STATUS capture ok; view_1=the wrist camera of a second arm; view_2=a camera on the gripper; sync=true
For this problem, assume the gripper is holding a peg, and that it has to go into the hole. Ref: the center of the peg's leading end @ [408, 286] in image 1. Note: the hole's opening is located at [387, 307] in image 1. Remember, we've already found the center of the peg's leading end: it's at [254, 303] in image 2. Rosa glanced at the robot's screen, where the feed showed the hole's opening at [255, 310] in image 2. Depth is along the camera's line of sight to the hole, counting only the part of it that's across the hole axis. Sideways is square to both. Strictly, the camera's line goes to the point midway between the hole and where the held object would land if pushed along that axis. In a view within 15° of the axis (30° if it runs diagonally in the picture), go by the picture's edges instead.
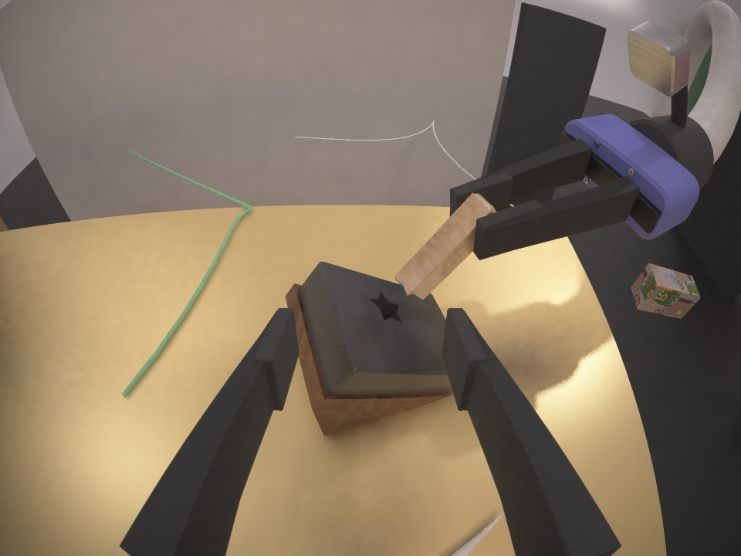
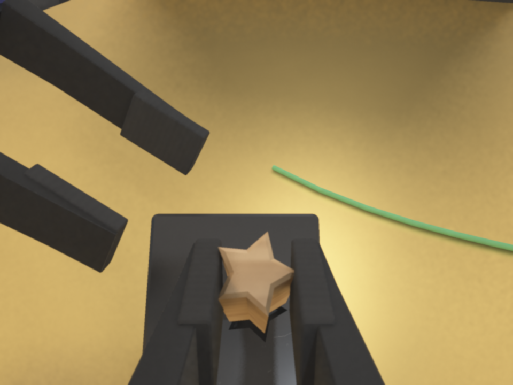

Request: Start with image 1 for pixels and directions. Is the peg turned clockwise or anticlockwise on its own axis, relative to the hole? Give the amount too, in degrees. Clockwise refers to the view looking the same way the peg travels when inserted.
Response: 0°
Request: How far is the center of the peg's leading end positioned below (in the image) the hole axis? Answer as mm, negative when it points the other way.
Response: -0.3
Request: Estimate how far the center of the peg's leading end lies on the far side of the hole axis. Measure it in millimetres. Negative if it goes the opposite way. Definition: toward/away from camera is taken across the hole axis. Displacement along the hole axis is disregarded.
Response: -0.4
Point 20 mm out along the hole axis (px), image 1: [407, 287]
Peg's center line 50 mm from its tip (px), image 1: [465, 227]
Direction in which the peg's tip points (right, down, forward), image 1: [-0.59, 0.65, 0.47]
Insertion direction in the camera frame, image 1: [-0.59, 0.65, 0.47]
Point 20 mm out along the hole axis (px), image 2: [254, 304]
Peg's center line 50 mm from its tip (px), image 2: [254, 283]
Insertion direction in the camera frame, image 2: [0.00, 0.32, 0.95]
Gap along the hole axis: 20.9 mm
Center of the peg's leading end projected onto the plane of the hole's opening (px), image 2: [254, 309]
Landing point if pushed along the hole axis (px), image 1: [386, 307]
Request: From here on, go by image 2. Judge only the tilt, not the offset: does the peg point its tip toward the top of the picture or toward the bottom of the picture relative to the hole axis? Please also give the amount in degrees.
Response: 0°
